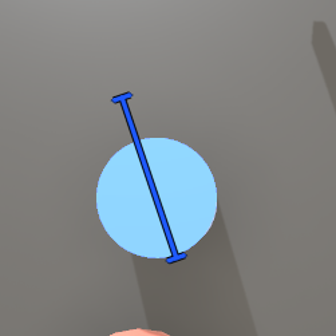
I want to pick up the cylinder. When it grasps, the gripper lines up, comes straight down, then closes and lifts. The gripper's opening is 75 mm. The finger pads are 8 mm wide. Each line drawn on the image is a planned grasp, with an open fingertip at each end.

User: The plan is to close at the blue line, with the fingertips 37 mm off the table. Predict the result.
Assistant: It's held firmly, and lifts cleanly.
